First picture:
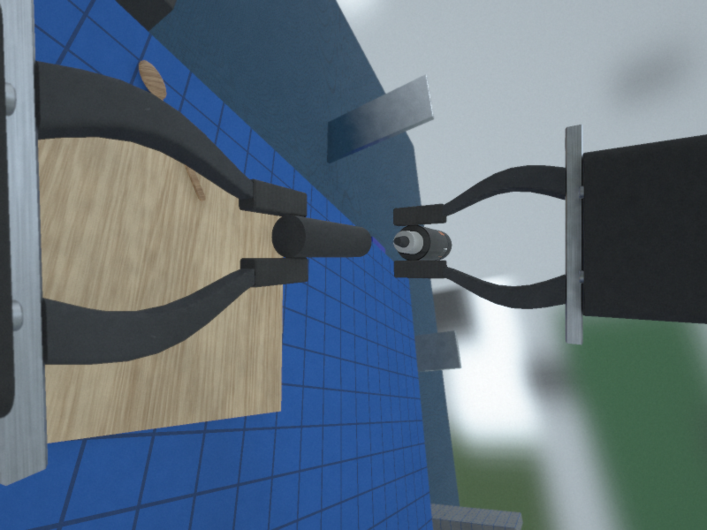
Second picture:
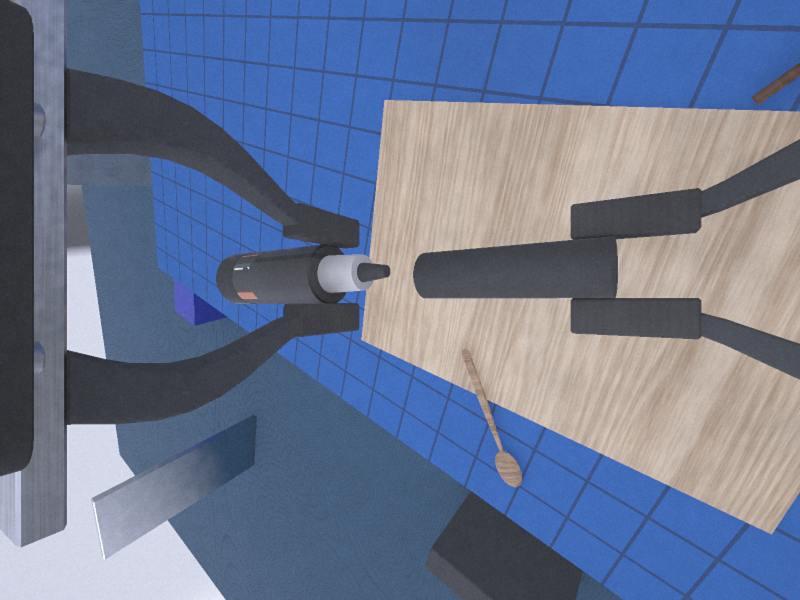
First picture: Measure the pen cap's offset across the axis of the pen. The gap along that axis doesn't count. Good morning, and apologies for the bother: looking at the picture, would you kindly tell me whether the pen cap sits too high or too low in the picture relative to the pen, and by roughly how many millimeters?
Too low, by 2.3 mm
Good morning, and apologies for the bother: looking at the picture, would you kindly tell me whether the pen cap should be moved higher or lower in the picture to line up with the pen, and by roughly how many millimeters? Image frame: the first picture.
Higher, by 2.3 mm
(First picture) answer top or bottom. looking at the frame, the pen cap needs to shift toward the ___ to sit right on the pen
top
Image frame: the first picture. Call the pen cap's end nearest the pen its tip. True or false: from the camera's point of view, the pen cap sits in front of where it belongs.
False
